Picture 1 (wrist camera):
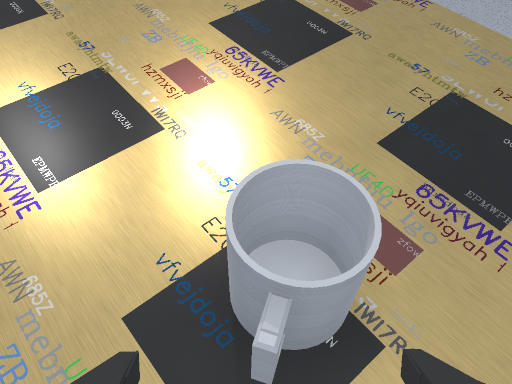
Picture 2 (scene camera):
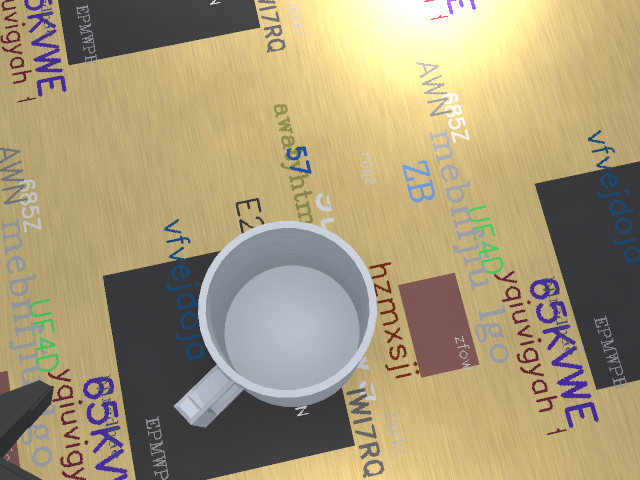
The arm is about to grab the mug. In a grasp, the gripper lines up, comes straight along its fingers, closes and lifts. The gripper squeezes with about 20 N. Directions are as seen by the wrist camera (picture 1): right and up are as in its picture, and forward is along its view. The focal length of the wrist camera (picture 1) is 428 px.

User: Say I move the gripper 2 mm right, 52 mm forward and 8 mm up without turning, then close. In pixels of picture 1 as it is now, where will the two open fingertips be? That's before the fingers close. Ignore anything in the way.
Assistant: (172, 306) and (369, 305)

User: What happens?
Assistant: It's held firmly, and lifts cleanly.
